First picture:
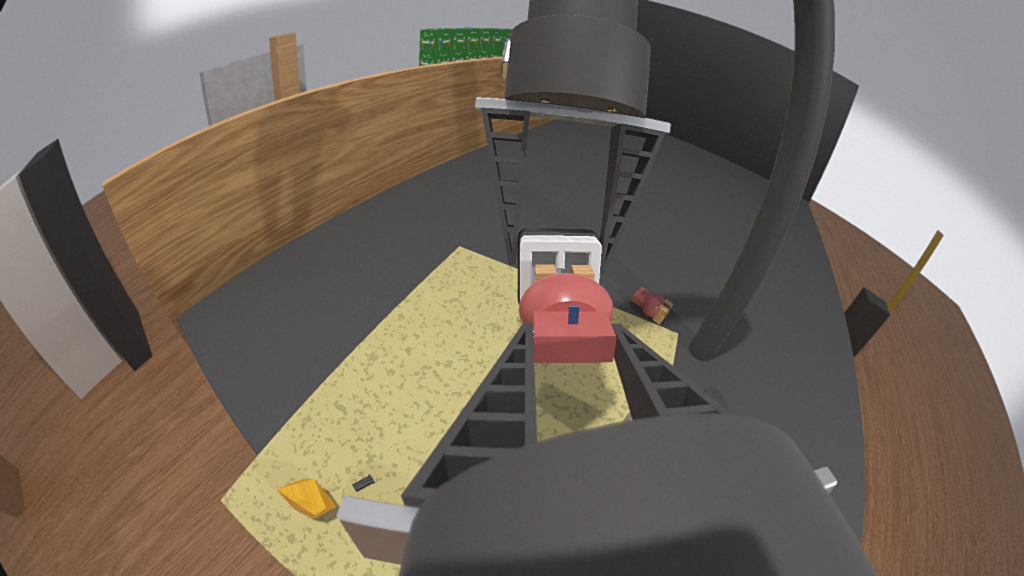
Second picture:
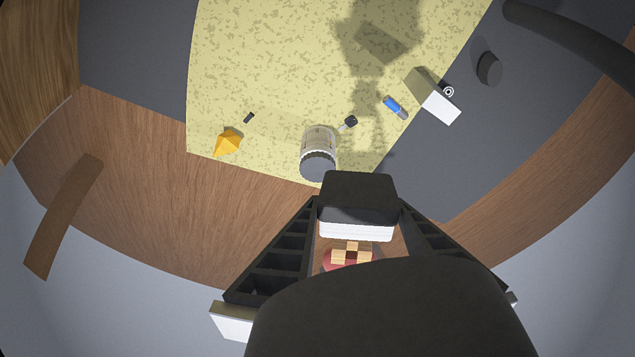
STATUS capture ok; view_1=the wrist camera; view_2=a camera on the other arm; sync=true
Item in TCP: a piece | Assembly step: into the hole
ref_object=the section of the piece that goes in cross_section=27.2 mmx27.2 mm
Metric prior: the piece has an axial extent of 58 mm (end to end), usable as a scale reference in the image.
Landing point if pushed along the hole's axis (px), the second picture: [354, 219]
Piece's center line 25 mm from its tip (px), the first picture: [566, 310]
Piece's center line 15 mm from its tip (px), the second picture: [350, 252]
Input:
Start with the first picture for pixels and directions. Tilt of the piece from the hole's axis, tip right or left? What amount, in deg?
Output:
0 deg
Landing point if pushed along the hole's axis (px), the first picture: [558, 277]
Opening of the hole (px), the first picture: [560, 280]
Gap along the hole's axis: 1.64 cm
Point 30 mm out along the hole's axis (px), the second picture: [351, 250]
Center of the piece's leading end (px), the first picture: [561, 289]
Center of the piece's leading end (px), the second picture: [352, 237]
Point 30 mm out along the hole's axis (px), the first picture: [565, 302]
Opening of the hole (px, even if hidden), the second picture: [355, 218]
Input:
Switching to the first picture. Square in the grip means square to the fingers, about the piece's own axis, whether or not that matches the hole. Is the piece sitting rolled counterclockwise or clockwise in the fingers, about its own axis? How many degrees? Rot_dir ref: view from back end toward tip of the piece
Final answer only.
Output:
0 deg
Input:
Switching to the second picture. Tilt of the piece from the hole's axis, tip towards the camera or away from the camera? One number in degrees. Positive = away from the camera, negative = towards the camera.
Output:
0
